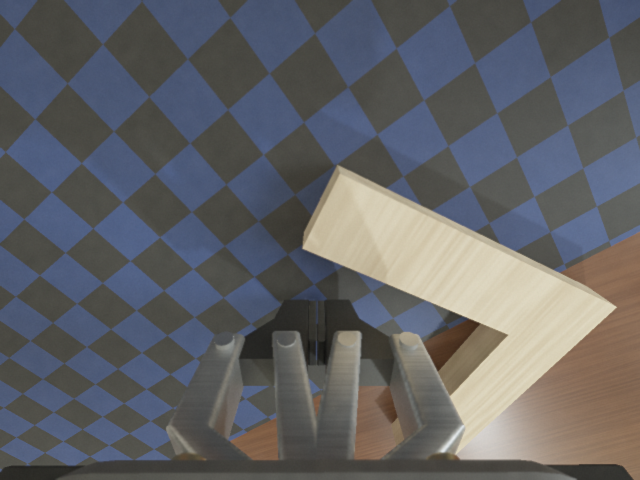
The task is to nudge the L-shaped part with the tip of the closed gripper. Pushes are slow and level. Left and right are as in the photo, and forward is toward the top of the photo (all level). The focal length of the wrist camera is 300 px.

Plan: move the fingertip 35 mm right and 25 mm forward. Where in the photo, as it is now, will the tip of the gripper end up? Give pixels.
(444, 238)

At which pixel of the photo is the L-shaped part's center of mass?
(462, 329)

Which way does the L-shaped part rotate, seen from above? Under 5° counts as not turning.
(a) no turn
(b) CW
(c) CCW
b
